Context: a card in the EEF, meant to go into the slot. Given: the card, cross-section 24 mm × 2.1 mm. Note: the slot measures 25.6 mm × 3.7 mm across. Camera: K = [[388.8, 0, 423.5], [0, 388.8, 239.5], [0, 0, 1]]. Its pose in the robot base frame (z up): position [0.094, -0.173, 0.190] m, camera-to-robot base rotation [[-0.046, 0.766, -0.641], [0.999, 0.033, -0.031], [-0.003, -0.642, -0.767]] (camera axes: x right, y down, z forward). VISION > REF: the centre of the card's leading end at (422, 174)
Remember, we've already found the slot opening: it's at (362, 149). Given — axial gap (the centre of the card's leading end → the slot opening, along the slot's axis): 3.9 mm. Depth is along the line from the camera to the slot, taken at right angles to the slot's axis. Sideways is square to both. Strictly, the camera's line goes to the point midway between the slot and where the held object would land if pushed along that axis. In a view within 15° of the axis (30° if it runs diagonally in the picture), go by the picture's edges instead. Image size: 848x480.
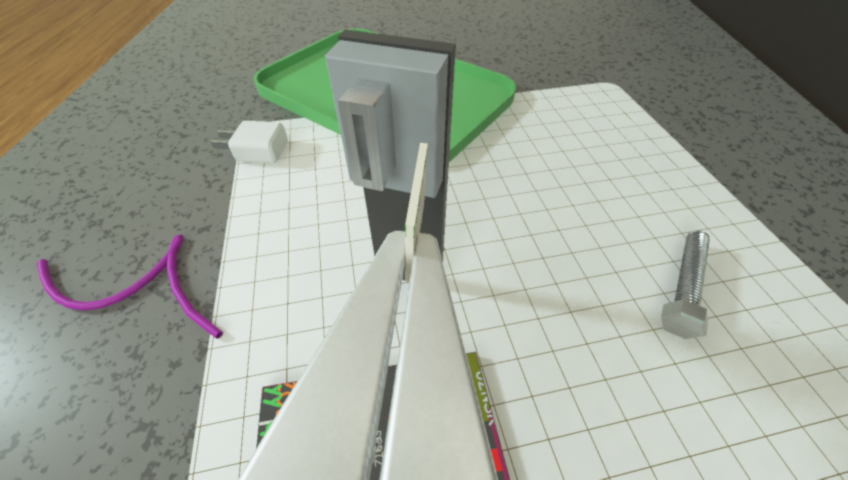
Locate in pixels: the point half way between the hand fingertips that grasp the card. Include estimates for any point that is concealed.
(412, 236)
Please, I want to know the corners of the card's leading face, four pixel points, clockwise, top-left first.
(420, 142), (427, 143), (424, 202), (417, 201)
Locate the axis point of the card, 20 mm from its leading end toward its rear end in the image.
(414, 222)
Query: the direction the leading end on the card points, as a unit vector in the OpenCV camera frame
[0.10, -0.76, 0.64]
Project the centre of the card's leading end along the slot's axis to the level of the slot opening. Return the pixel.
(425, 167)
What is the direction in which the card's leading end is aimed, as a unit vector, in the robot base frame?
[-1.00, 0.06, 0.00]
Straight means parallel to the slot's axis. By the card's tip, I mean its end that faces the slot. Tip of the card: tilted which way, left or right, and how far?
10° to the left
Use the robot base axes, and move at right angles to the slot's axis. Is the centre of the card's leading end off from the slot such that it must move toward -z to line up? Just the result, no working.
No
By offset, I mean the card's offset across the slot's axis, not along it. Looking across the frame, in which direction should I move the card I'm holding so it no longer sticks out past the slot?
To the left.
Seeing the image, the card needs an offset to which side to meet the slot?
The left
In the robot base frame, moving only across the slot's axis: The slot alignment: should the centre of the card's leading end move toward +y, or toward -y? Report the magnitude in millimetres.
20.8 mm -y
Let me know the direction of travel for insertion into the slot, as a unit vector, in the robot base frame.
[-0.97, 0.25, 0.00]
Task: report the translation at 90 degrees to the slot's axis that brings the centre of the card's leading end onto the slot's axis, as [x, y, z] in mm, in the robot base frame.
[-5.3, -20.8, 2.0]
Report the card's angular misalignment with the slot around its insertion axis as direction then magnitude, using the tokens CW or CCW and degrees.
CW 2
